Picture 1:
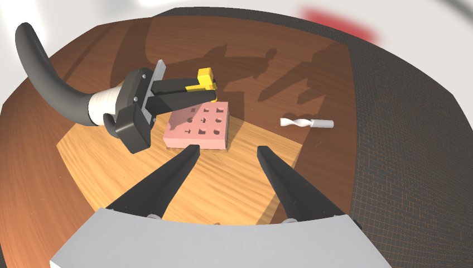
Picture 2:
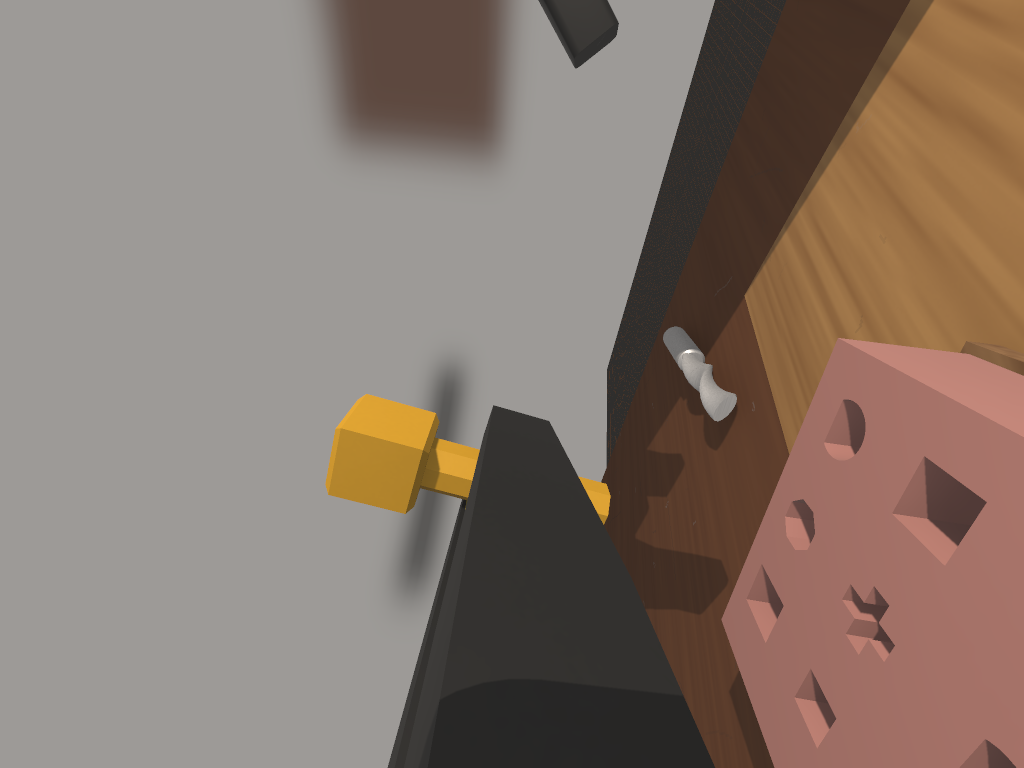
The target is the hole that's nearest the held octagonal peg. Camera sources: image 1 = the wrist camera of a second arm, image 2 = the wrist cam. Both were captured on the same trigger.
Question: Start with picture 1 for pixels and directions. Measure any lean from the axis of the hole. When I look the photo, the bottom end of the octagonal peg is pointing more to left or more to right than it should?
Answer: right
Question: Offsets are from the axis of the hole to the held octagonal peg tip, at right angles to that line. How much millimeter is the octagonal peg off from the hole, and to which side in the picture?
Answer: 2.9 mm to the left
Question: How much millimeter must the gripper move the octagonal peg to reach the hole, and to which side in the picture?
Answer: 2.9 mm to the right
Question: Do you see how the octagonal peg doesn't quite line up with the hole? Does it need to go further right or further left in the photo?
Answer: It needs to go further right.
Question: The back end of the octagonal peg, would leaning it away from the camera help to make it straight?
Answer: Yes
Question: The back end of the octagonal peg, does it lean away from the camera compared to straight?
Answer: No
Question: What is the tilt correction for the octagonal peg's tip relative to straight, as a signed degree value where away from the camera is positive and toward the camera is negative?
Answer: -11°
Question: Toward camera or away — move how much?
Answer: 1.2 mm toward the camera.
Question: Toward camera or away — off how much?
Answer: 1.2 mm away from the camera.
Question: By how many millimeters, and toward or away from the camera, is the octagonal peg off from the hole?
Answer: 1.2 mm away from the camera.
